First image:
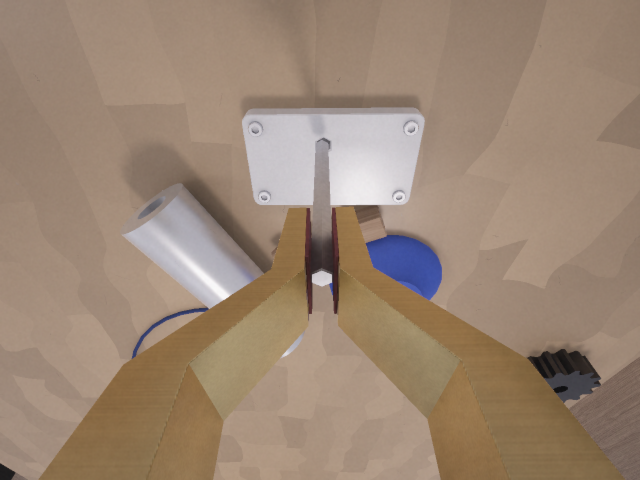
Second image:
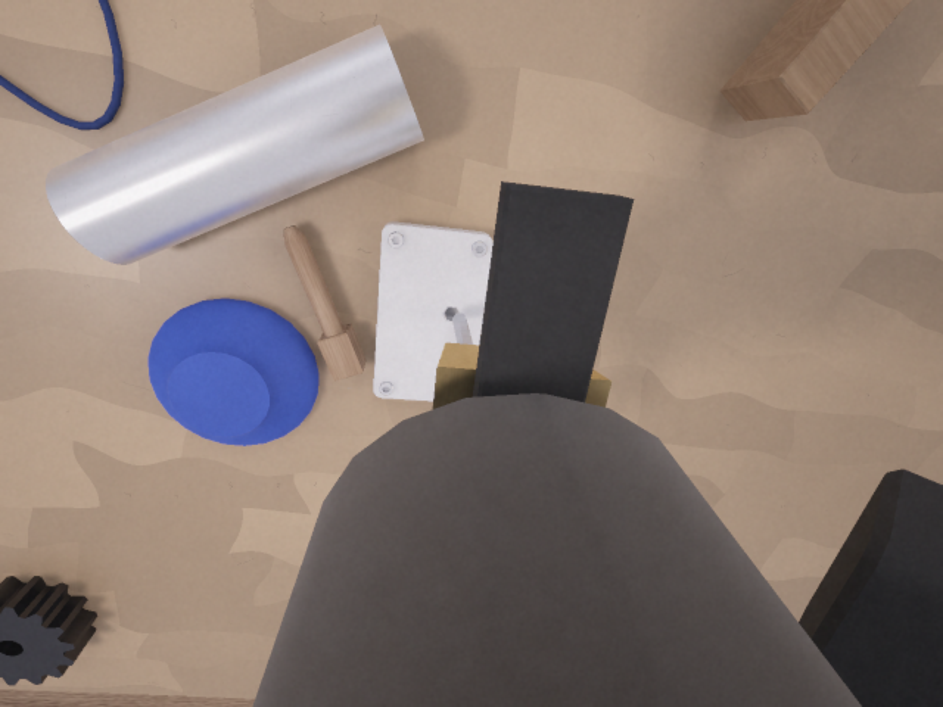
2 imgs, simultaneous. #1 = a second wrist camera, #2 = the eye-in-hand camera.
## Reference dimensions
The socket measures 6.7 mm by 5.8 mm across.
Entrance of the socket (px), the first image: (323, 145)
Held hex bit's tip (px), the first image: (321, 146)
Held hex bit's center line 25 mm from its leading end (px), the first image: (321, 175)
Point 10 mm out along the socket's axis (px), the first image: (323, 155)
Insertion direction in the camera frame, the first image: [0.01, -0.62, 0.78]
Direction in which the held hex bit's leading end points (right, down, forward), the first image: [0.01, -0.62, 0.78]
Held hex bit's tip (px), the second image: (459, 318)
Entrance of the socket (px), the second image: (452, 314)
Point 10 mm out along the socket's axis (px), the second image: (453, 322)
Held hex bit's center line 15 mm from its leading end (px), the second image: (462, 332)
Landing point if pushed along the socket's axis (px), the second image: (458, 313)
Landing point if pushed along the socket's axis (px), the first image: (321, 140)
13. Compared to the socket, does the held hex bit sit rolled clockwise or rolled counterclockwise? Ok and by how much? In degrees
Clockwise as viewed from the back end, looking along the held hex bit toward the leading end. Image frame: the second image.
1 degree counterclockwise
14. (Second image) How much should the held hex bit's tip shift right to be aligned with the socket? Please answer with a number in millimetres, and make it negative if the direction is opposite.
-2.5
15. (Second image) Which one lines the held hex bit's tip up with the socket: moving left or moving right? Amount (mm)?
2.5 mm left
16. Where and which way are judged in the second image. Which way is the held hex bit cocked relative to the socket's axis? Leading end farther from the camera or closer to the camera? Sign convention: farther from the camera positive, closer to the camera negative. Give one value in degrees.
0
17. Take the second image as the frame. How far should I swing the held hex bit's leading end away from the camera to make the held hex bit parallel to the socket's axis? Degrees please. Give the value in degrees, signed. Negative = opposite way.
0
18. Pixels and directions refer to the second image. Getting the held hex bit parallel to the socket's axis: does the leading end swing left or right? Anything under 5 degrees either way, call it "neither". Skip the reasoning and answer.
neither
